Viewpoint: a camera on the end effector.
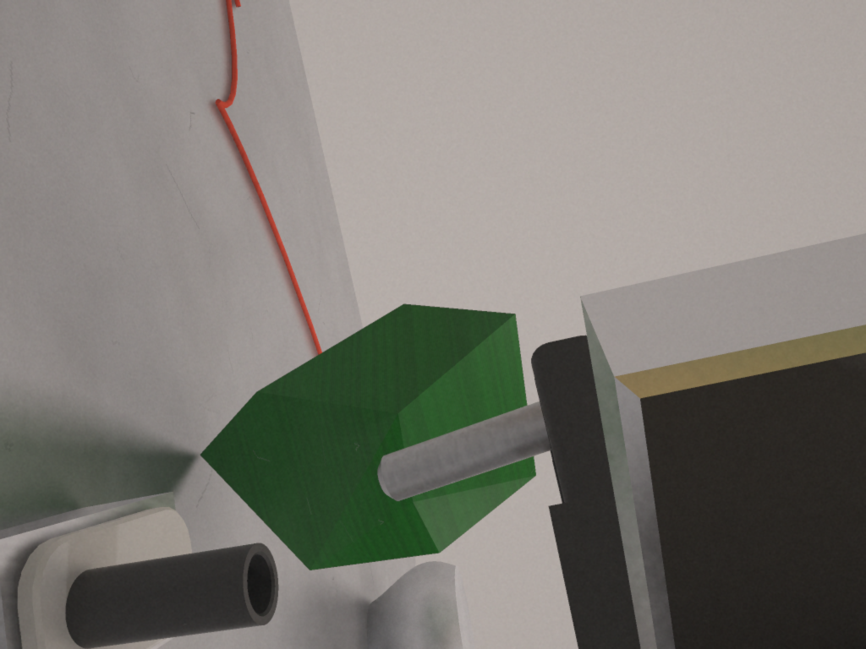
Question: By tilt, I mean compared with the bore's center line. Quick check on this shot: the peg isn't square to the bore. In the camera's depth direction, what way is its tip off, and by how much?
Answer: Away from the camera, 5.4°

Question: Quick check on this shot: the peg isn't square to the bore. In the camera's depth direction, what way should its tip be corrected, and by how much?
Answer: Toward the camera, 5.4°

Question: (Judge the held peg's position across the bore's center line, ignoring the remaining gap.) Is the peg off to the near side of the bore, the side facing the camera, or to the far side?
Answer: far

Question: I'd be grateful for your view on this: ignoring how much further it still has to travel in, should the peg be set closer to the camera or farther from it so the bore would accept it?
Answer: closer

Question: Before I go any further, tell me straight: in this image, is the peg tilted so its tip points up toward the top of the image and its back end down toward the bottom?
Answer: No

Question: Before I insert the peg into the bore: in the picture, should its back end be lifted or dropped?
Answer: Dropped

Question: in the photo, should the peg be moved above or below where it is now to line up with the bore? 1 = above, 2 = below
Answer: 2
